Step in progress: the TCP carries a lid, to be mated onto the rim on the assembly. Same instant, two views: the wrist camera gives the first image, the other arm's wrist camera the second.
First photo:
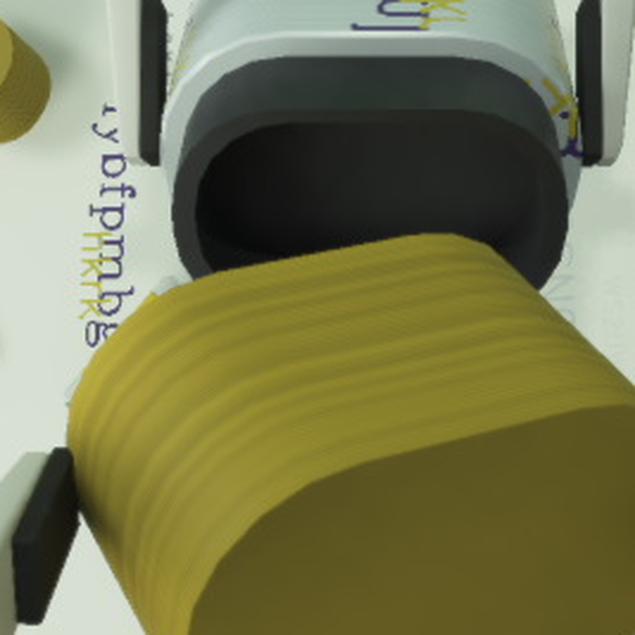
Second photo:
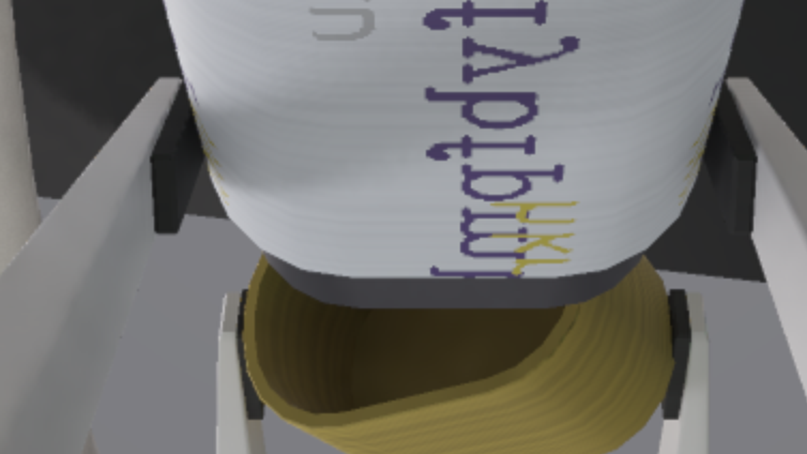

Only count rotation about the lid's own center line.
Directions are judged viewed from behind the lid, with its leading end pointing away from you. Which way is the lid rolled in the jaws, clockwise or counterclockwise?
clockwise
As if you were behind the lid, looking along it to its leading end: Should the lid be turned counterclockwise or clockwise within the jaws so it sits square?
counterclockwise
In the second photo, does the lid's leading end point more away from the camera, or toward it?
toward
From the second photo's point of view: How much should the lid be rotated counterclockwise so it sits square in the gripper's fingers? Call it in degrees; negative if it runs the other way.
-4
